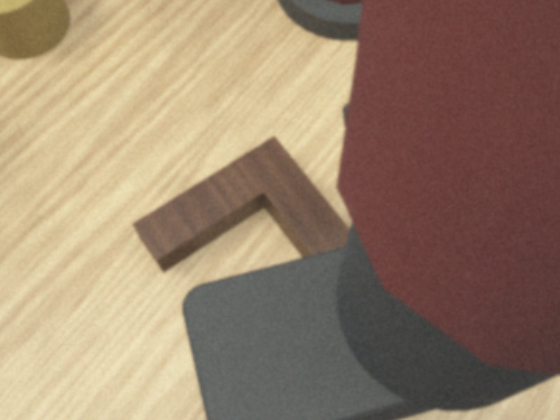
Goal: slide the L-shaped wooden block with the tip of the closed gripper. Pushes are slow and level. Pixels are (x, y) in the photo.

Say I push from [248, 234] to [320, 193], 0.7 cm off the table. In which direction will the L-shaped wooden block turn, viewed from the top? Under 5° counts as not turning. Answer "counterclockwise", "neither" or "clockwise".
neither

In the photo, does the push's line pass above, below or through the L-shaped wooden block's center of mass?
Through it

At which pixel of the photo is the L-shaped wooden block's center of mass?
[267, 220]

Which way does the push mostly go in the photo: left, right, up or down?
right
